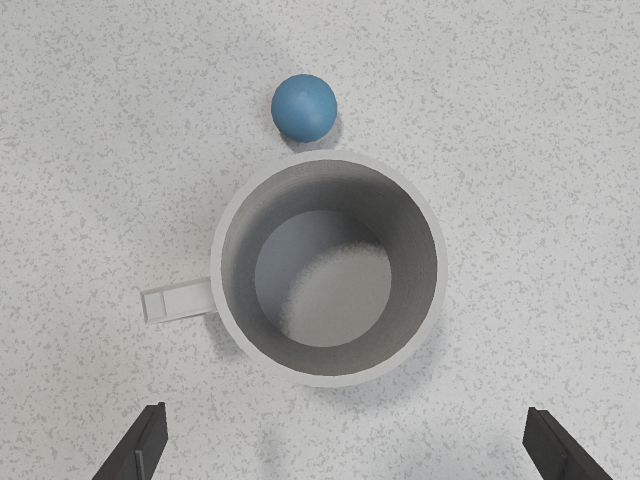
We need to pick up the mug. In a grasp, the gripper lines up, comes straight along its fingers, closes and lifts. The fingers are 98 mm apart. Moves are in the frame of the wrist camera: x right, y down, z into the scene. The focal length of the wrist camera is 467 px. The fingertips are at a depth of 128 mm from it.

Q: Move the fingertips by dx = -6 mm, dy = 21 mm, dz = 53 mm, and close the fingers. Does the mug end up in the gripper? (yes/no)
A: no

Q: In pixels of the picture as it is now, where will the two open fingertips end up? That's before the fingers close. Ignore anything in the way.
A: [197, 421] and [450, 424]

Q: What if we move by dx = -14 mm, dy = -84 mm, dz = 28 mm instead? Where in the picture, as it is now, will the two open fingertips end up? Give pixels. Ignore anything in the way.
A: [151, 135] and [445, 141]

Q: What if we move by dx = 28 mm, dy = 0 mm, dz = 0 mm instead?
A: [271, 420] and [627, 424]

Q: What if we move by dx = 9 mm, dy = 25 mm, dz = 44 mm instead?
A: [231, 443] and [497, 446]
